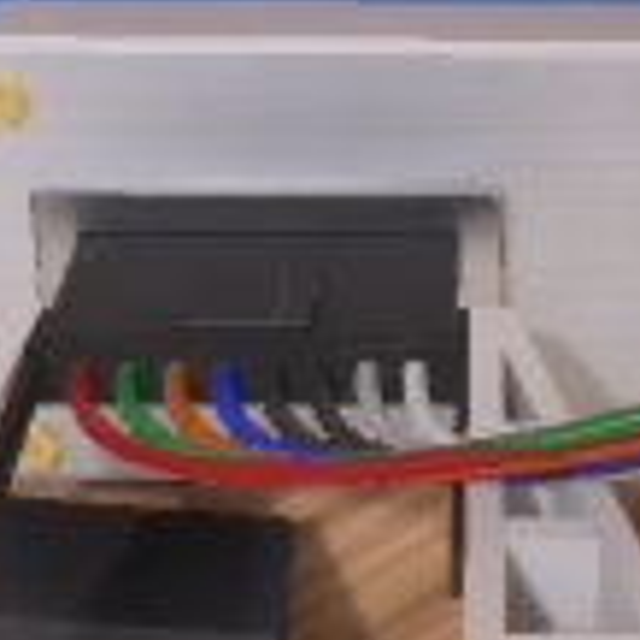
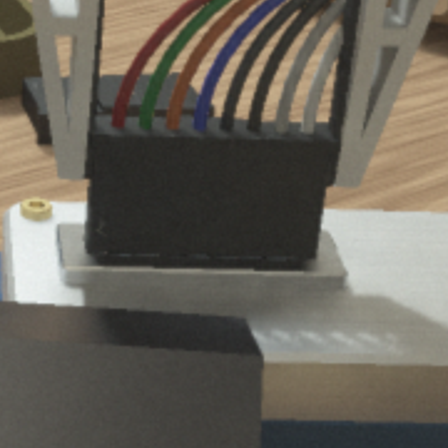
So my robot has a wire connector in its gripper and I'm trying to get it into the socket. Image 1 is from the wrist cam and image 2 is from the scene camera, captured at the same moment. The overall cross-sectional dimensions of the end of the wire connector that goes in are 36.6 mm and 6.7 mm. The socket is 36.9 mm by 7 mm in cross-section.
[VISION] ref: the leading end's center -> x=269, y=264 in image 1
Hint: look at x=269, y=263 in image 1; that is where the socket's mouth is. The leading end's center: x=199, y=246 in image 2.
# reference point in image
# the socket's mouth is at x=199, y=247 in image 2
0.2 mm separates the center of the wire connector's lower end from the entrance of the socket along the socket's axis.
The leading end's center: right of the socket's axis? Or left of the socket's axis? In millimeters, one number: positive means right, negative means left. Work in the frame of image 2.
0.0
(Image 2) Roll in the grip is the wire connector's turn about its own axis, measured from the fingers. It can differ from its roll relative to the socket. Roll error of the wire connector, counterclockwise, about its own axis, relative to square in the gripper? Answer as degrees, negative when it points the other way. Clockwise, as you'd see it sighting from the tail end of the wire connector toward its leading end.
0
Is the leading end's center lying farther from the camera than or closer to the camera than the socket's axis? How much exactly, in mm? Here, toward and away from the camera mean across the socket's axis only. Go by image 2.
0.0 mm
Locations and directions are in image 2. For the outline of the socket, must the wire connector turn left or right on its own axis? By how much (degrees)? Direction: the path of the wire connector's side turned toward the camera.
0°
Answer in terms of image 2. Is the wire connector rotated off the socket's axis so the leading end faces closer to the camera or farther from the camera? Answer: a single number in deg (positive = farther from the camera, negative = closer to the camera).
0
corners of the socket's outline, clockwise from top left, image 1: x=75, y=229, x=460, y=232, x=460, y=296, x=81, y=294
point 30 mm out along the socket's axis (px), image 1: x=238, y=425
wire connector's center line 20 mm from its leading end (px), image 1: x=249, y=367
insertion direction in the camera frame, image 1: [-0.02, -0.47, 0.88]
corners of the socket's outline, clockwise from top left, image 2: x=82, y=234, x=309, y=239, x=318, y=260, x=86, y=254
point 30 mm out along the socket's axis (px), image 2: x=218, y=73
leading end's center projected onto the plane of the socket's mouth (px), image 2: x=199, y=247
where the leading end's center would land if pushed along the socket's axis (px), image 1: x=269, y=263
